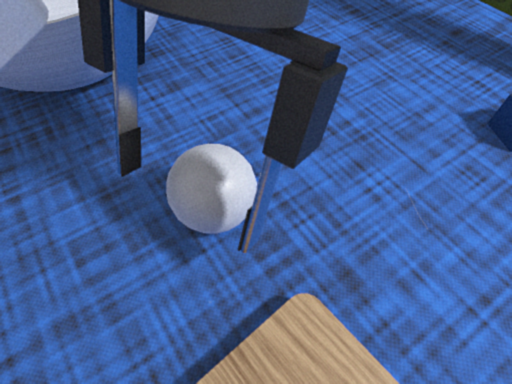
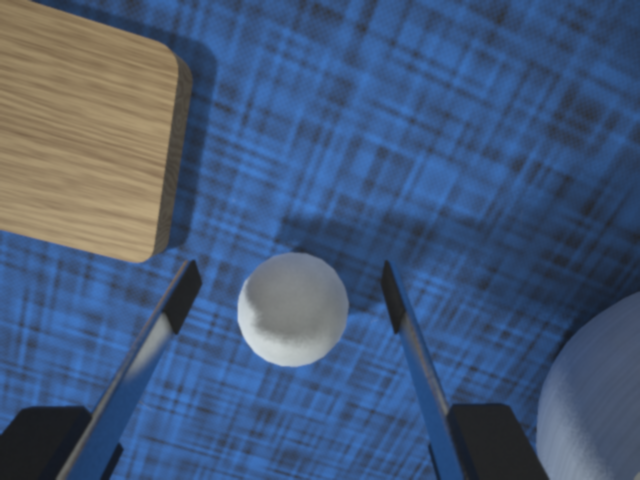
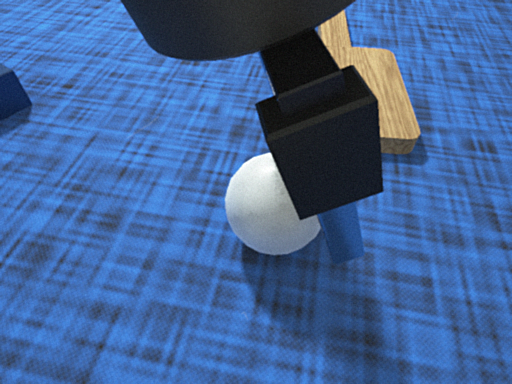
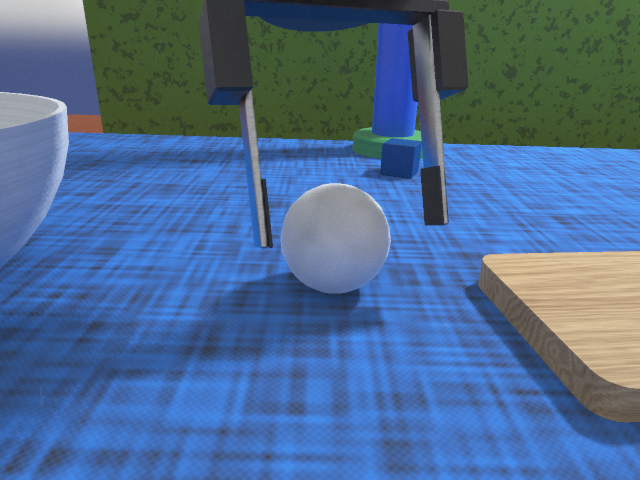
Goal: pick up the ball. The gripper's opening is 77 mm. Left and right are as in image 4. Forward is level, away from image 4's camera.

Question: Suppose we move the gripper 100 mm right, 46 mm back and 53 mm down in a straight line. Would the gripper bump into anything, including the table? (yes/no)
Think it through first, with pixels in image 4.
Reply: Path of the gripper's tip: [356, 235] to [618, 416]
Height above the table: 36 mm to -17 mm
After 46 mm, a finger hits the cutting board at [512, 282].
Answer: yes
